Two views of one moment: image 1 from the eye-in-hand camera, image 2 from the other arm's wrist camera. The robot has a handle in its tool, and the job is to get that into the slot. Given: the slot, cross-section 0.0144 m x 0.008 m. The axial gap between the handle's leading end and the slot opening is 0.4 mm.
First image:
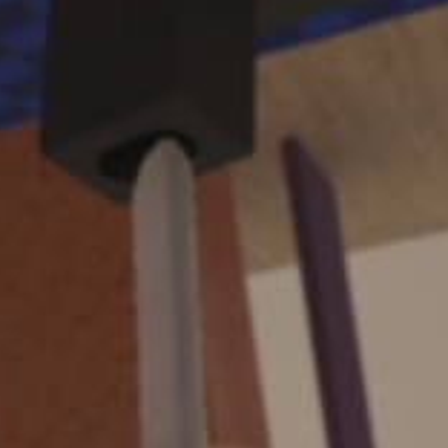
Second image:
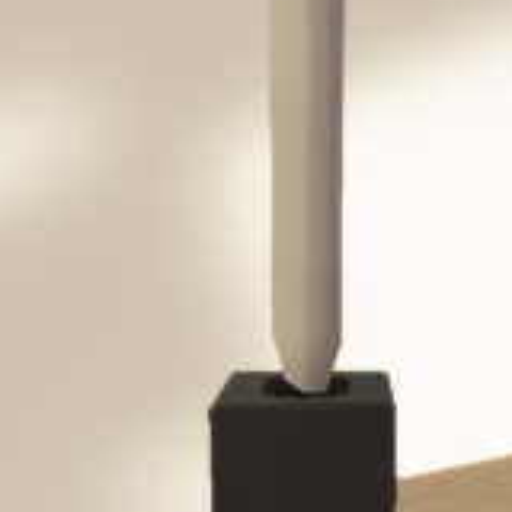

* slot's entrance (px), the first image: (145, 156)
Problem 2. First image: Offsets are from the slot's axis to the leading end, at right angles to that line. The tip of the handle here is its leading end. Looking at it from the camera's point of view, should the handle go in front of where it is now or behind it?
behind
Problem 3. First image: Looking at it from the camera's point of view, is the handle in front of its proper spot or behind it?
front
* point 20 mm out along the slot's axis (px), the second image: (304, 155)
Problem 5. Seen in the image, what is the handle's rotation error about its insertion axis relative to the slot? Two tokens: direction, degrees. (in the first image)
anticlockwise 22
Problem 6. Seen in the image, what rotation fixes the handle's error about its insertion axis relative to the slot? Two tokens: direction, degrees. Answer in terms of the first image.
clockwise 22
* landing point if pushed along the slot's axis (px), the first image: (160, 150)
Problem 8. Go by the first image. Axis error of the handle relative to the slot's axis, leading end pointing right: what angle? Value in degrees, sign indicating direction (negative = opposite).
-4
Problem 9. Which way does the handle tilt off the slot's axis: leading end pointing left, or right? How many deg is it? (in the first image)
4° left
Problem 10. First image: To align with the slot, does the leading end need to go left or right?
left
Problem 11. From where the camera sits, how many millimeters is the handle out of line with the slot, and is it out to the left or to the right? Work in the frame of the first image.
1.8 mm, to the right
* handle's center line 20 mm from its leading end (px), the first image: (166, 297)
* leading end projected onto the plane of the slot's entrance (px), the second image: (305, 389)
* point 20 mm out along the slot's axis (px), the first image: (140, 303)
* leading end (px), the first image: (160, 153)
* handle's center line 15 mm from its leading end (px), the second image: (305, 211)
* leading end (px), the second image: (305, 384)
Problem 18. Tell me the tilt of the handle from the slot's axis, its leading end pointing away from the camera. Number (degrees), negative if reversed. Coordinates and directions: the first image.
4
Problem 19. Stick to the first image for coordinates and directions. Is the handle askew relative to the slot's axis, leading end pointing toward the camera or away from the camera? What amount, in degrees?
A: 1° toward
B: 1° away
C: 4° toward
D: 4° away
D
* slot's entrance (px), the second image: (306, 385)
